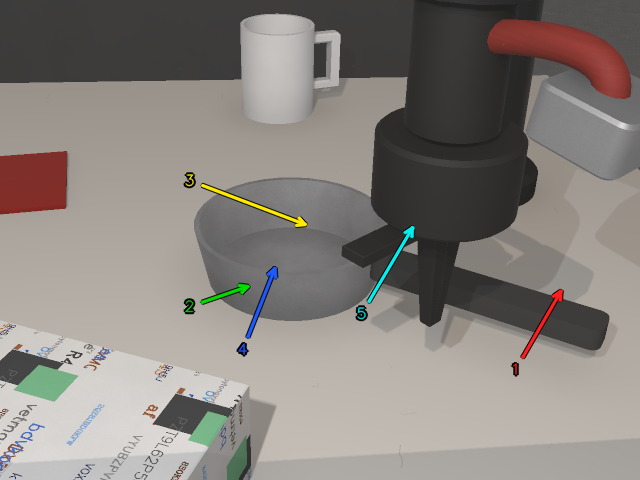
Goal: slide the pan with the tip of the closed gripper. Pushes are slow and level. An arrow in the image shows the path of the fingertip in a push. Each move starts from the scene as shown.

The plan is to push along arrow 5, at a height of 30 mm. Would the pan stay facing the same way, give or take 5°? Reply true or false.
false

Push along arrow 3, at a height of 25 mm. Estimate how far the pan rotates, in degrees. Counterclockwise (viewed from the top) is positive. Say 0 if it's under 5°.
-11

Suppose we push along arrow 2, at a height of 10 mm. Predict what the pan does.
It slides along with almost no turn.
